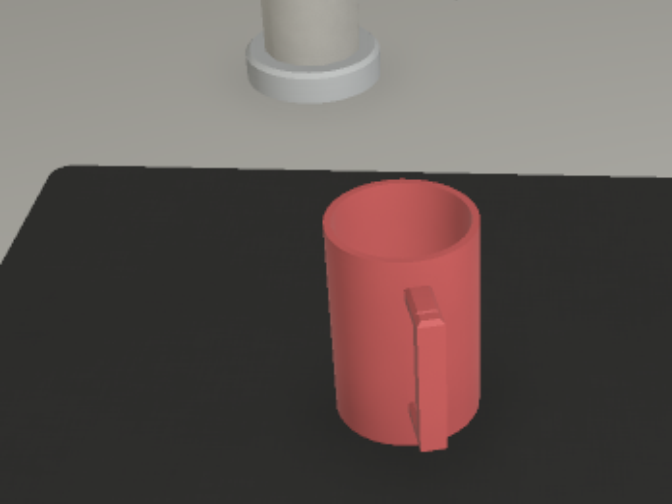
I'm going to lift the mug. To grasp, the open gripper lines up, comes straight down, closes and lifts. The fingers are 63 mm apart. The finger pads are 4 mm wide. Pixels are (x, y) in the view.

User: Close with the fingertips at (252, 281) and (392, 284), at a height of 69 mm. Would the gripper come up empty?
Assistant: No
